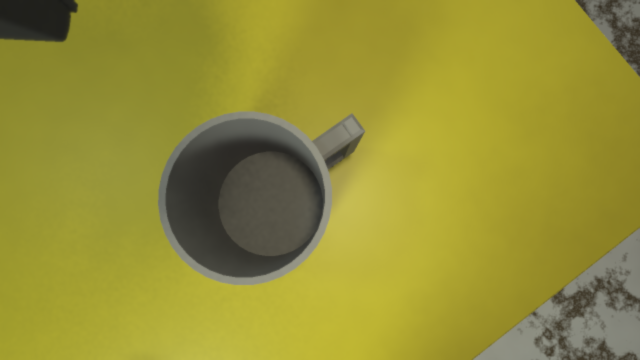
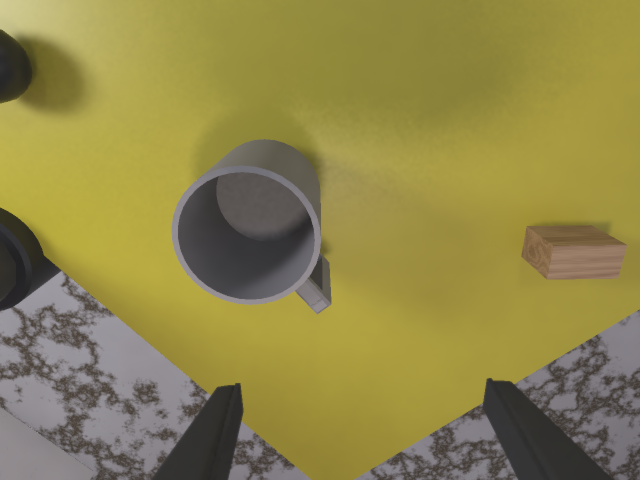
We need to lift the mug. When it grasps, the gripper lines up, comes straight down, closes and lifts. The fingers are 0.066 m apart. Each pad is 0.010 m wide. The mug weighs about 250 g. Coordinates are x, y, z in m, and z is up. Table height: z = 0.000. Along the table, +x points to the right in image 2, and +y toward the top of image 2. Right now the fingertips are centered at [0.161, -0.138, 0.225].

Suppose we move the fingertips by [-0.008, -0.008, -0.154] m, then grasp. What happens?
It's held firmly, and lifts cleanly.

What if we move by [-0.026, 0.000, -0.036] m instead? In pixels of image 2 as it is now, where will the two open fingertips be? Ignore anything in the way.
[187, 324] and [374, 320]

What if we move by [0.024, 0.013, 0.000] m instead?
[330, 356] and [583, 352]

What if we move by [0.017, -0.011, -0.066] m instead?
[309, 307] and [463, 304]

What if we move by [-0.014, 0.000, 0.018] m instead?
[168, 451] and [451, 446]
